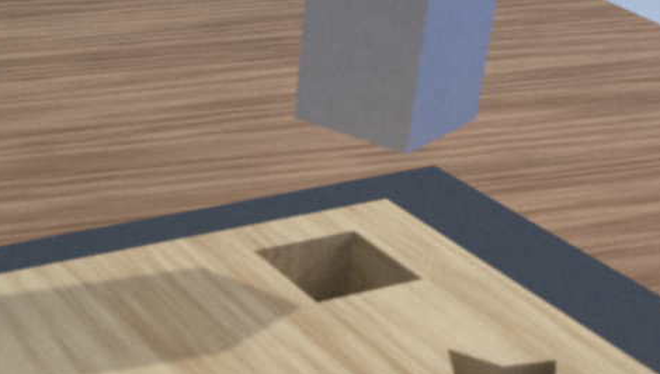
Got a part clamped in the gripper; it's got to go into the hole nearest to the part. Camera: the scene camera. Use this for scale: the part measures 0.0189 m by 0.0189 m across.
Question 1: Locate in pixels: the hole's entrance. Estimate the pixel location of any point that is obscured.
(336, 264)

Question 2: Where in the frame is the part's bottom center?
(385, 118)

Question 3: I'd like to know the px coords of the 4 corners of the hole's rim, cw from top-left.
(253, 250), (354, 230), (423, 279), (317, 302)

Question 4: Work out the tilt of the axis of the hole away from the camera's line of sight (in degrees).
63.7°

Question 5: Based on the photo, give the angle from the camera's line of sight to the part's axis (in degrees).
69.2°

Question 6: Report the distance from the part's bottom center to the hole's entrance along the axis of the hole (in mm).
27.4 mm

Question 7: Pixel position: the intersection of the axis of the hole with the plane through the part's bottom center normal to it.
(353, 101)

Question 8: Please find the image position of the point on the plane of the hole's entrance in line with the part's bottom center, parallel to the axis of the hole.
(366, 285)

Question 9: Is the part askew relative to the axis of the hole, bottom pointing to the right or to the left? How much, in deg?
Left, 1.0°

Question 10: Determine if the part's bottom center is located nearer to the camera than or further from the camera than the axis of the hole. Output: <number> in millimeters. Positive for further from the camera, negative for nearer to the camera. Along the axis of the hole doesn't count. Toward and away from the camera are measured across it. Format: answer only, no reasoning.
-6.3

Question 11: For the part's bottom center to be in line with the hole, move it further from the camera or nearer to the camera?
Further

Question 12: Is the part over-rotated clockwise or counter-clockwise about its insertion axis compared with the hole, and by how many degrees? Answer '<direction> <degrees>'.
counter-clockwise 22.8

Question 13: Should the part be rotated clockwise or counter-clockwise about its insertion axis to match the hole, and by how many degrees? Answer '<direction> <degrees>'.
clockwise 22.8
